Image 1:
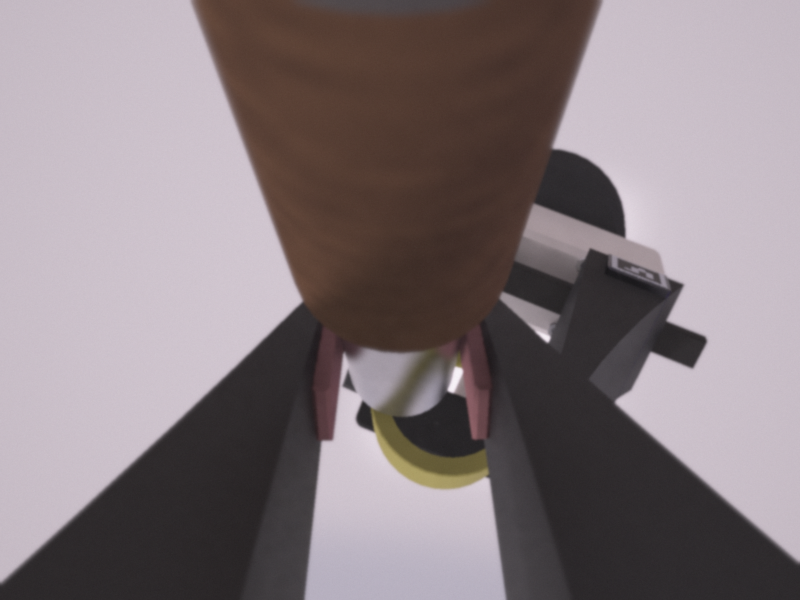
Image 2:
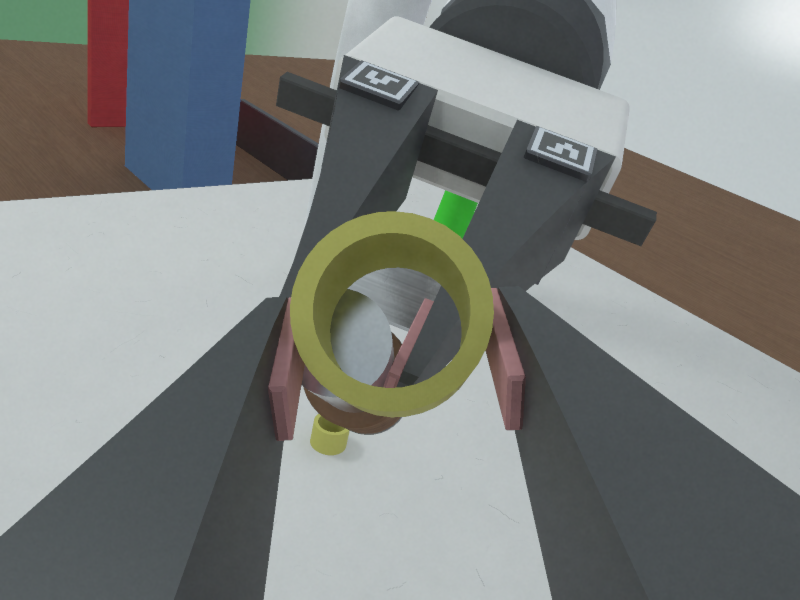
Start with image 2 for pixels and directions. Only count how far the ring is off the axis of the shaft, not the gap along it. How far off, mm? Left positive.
-10 mm

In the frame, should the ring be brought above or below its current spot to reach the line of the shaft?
Below

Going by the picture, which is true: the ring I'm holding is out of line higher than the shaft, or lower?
higher
